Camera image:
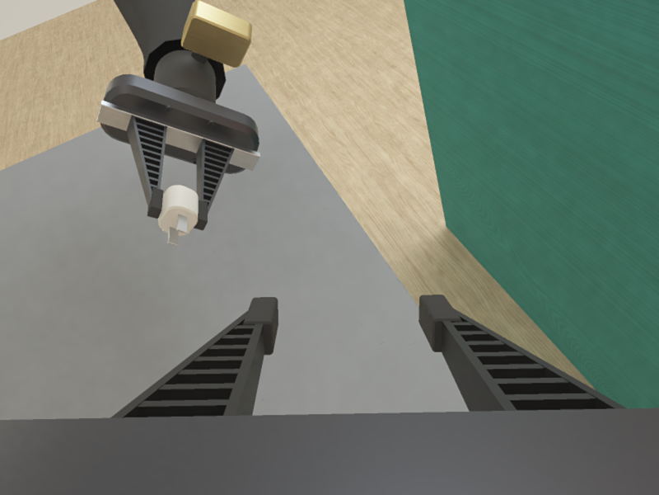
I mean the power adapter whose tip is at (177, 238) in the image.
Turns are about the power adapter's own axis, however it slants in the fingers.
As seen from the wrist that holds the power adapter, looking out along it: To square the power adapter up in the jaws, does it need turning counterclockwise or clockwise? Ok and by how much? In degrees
clockwise, 9°
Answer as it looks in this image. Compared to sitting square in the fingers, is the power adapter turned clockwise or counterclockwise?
clockwise
